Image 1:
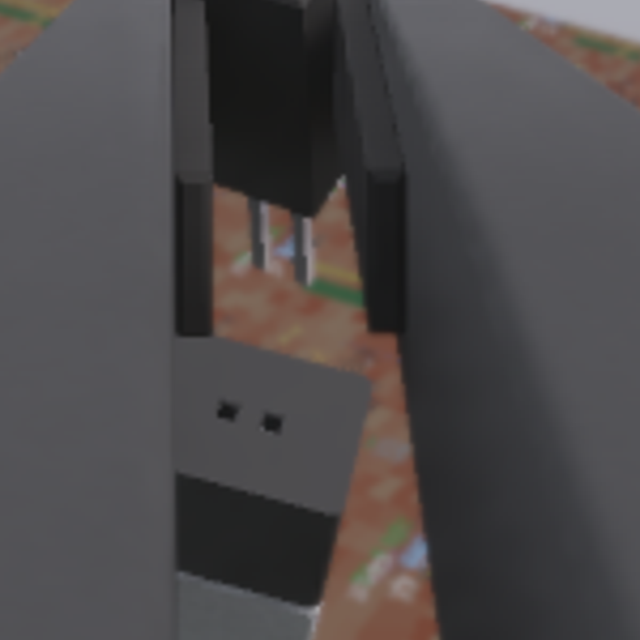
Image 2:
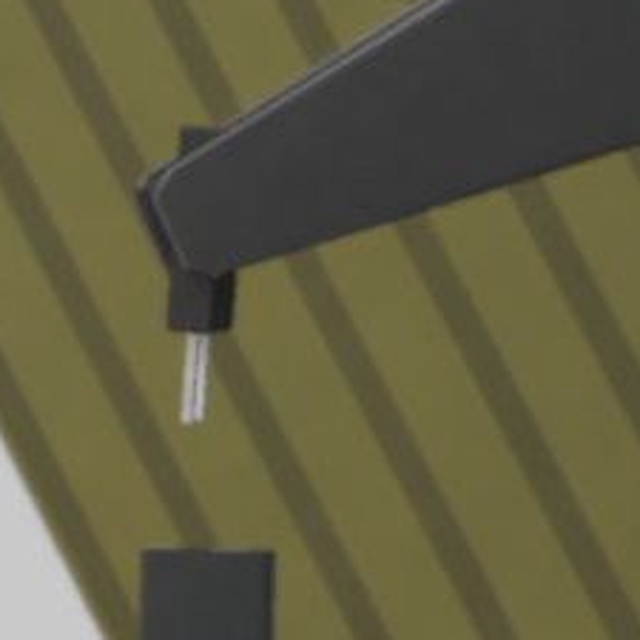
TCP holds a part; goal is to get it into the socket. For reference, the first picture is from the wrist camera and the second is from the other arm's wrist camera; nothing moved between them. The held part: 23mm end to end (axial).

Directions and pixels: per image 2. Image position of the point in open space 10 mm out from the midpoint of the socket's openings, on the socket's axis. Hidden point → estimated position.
[212, 421]
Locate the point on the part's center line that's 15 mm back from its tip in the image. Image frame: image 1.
[270, 75]
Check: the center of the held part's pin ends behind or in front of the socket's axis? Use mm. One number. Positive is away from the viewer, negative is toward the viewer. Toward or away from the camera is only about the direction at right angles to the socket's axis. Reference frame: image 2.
0
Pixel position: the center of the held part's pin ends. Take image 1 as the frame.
[283, 271]
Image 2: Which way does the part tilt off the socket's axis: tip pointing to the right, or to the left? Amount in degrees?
left, 3°
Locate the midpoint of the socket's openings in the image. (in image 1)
[249, 416]
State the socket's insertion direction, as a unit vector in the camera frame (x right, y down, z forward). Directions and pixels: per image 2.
[-0.02, 1.00, -0.04]
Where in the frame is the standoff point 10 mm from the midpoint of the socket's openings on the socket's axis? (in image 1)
[275, 293]
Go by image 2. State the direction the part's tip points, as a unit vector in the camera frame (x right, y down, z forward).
[-0.07, 0.99, 0.14]
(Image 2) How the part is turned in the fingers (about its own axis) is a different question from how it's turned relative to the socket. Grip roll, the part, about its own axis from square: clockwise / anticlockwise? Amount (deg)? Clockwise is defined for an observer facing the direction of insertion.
clockwise, 28°
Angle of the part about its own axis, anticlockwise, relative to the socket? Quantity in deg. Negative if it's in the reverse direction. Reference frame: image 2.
-14
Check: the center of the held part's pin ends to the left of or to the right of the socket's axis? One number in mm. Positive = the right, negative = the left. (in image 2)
-2
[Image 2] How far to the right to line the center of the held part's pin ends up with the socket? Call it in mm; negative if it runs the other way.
2
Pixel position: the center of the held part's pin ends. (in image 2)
[193, 420]
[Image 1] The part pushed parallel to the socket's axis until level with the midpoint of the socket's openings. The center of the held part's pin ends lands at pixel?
[256, 395]
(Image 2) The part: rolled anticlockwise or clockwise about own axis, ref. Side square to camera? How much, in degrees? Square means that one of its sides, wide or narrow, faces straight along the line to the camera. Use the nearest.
Unclear from this view: probably between 30° clockwise and 3° anticlockwise. A closer look or another angle would help.
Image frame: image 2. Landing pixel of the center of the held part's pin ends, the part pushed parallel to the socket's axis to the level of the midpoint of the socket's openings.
[191, 548]
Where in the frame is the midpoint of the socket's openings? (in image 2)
[210, 548]
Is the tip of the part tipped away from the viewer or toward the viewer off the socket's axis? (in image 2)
away
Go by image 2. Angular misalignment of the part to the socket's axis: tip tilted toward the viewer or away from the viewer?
away
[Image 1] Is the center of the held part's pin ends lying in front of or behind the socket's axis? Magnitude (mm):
behind, 2 mm
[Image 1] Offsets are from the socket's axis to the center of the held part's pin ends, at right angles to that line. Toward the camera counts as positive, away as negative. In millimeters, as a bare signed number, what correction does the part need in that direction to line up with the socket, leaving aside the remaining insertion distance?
2
